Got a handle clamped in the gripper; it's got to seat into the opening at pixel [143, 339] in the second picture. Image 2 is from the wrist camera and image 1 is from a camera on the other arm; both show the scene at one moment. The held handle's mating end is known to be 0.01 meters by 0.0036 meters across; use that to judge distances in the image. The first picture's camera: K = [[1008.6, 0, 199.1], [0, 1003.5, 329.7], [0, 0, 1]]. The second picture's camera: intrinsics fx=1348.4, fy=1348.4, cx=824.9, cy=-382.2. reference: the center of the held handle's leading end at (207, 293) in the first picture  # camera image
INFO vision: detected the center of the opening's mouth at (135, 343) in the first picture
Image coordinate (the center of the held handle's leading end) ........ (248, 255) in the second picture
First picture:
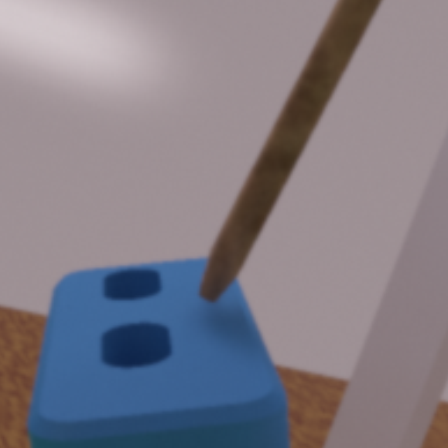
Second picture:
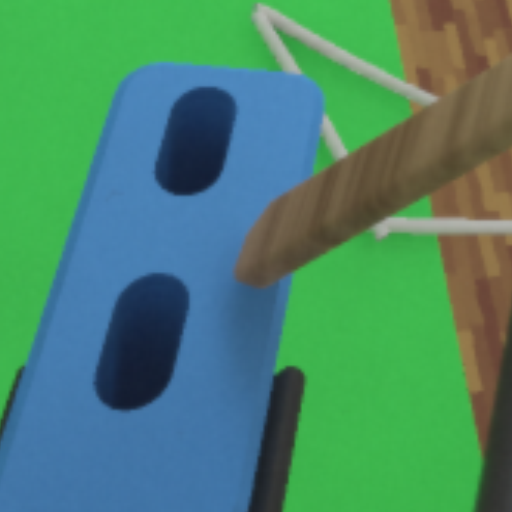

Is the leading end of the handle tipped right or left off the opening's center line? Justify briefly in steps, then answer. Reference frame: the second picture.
Leading end at (248, 255)
30 mm back along its center line: (425, 151)
If it were straight, that would be at (271, 108)
The difference has a component of 160.0 px right
At about 10.58 px/mm, that's 160.0 / 10.58 = 15.1 mm
Its rear end leans asin(15.1 / 30) = 30° that way, so its leading end points left
Answer: left
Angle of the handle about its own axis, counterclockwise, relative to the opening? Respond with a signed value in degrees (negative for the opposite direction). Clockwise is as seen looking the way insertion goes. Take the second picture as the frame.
-8
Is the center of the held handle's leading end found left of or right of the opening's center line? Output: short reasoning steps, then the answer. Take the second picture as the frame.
Leading end at (248, 255), opening at (143, 339)
Gap along the axis ≈ 2.2 mm
Pushed straight in, it lands at (247, 264)
Its miss has a component of 96.3 px right
Scale that way ≈ 10.19 px/mm
Offset = 96.3 / 10.19 = 9.5 mm
Answer: right
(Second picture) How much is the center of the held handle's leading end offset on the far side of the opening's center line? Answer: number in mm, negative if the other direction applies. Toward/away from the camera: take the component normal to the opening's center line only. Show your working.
The second picture: leading end at (248, 255), opening at (143, 339)
The first picture: leading end at (207, 293), opening at (135, 343)
Let g be the gap along the axis, d the offset away from the second picture's camera, and s the offset to the right in the second picture
s ≈ 9.5 mm
In the second picture it looks 6.8 mm out along the axis: 0.39 g + 0.92 d - 0.06 s = 6.8
In the first picture it looks 4.8 mm out along the axis: 0.94 g + 0.34 d + 0.04 s = 4.8
Solving: g = 2.1 mm, d = 7.1 mm
Answer: +7.1
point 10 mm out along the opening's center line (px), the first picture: (125, 252)
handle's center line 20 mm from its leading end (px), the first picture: (290, 133)
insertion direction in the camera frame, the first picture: [0.08, 0.94, 0.33]
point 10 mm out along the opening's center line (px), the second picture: (146, 295)
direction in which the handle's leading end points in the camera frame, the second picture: [-0.76, 0.53, 0.37]
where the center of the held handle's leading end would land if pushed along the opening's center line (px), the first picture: (209, 311)
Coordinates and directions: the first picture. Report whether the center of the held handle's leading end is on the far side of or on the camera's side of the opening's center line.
far side
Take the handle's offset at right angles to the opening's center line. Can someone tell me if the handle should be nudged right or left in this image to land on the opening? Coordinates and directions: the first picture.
It should be nudged left.
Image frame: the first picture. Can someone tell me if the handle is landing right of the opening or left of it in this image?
It's landing right of it.
